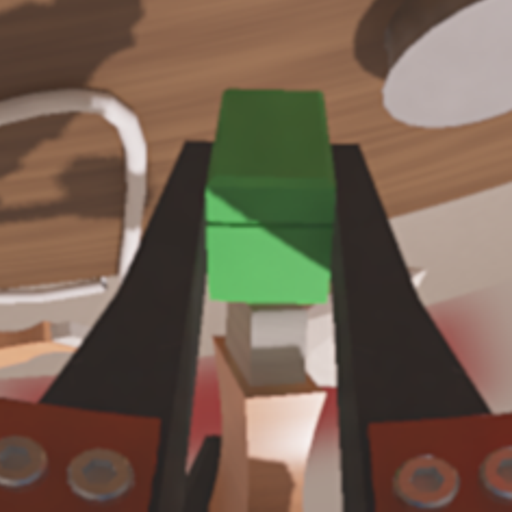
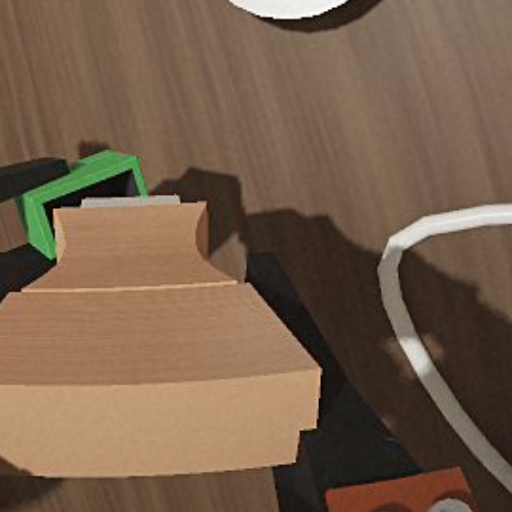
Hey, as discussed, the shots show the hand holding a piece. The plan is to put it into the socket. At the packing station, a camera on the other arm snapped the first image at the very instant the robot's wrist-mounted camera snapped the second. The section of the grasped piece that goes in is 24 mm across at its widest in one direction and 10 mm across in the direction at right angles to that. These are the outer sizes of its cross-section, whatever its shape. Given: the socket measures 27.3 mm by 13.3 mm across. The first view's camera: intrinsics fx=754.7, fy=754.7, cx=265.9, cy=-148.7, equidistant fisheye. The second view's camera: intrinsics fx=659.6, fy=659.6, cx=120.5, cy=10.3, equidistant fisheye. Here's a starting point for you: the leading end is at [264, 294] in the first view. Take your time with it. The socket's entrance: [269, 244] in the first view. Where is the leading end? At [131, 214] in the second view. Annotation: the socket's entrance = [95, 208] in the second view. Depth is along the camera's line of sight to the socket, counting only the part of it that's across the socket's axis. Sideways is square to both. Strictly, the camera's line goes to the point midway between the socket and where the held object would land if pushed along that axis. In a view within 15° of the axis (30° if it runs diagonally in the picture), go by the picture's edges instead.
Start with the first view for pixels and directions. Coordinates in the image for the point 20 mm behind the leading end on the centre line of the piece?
[262, 387]

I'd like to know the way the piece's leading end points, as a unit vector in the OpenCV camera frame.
[0.03, -0.95, 0.31]

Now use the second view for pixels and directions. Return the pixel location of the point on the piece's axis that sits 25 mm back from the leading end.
[131, 250]

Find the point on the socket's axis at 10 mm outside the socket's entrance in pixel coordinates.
[109, 214]

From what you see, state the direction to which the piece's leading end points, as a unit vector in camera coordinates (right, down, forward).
[0.02, -0.01, 1.00]

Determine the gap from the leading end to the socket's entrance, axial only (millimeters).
15 mm

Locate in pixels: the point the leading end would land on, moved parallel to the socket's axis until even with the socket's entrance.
[108, 205]

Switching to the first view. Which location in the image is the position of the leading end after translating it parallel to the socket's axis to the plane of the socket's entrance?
[266, 232]

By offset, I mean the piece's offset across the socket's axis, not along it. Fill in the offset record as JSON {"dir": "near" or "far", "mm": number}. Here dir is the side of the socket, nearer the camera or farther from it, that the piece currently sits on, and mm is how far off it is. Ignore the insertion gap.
{"dir": "far", "mm": 4}

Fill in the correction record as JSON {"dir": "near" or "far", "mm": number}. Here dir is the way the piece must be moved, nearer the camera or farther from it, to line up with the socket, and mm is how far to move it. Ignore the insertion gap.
{"dir": "near", "mm": 4}

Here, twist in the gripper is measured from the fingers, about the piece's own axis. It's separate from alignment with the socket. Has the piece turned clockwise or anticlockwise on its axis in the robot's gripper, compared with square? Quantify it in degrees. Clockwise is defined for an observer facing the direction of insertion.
Anticlockwise, 3°

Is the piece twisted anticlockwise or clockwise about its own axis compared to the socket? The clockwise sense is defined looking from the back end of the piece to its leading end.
Clockwise

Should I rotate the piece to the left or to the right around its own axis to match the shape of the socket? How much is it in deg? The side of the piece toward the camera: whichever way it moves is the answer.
Left, 14°

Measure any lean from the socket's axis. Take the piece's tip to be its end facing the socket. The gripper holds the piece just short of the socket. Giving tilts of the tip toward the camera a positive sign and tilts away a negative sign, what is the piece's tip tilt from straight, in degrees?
-25°

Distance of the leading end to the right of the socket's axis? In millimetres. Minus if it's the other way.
-1

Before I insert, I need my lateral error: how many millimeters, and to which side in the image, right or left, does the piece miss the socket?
1 mm, left

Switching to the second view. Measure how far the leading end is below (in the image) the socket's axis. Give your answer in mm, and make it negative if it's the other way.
-2

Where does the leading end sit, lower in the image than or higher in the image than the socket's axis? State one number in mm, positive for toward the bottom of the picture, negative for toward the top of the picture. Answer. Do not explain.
-2
